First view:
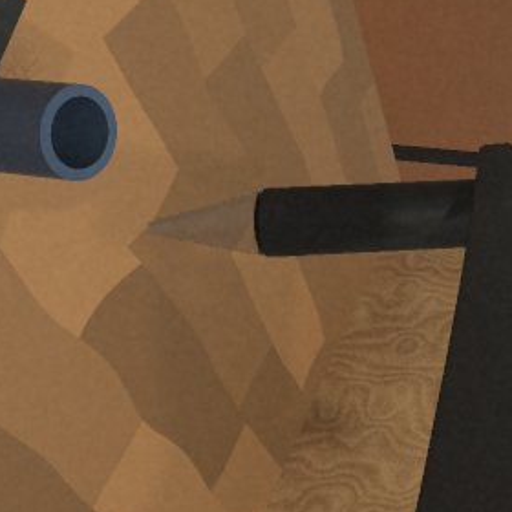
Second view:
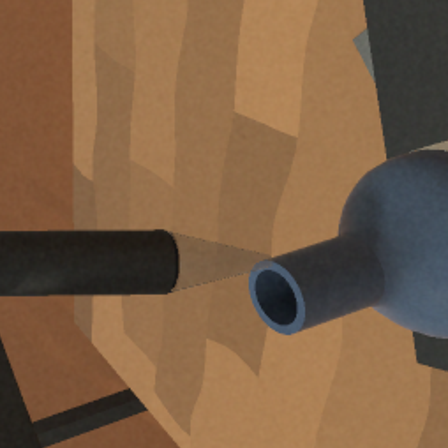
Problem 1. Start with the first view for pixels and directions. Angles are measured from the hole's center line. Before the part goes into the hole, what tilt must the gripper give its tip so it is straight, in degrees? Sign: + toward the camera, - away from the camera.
-17°
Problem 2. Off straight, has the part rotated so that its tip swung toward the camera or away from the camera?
Toward the camera
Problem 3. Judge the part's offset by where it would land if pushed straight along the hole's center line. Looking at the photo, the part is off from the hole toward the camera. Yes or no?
No
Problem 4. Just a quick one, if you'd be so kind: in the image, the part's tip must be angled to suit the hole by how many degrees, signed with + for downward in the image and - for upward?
-9°
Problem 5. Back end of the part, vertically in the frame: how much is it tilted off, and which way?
9°, up
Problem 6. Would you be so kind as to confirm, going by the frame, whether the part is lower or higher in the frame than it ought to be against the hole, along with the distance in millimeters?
Lower, 14.5 mm
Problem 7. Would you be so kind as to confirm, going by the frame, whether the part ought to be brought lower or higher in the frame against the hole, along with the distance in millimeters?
Higher, 14.5 mm
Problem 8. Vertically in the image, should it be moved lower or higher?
Higher
